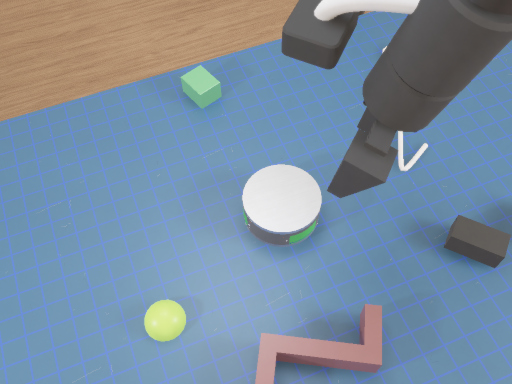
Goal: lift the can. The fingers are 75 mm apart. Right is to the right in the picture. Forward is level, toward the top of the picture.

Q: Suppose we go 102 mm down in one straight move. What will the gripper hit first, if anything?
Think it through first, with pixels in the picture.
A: Path of the gripper's tip: (349, 159) to (336, 212)
Height above the table: 116 mm to 14 mm
Nothing is in the way.
Answer: Nothing
